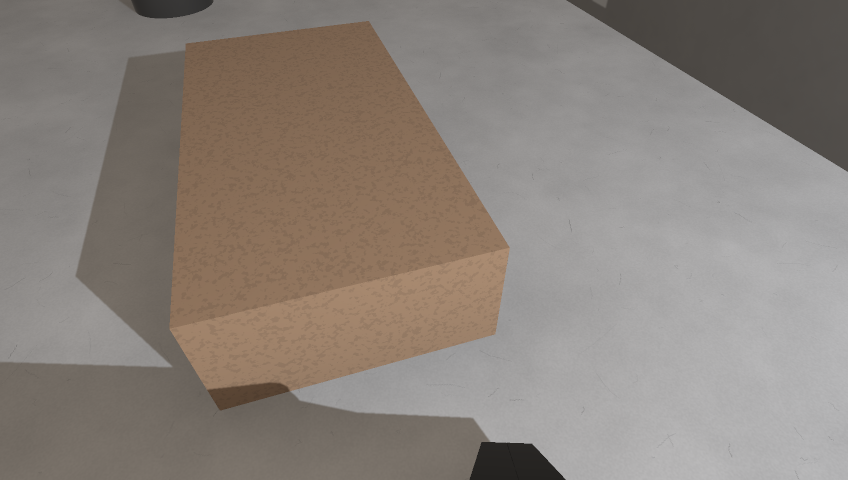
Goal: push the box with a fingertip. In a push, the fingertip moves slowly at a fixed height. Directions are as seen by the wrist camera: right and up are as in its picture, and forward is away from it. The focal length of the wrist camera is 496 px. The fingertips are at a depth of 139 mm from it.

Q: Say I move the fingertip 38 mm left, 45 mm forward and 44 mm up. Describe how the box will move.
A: It slides along with almost no turn.
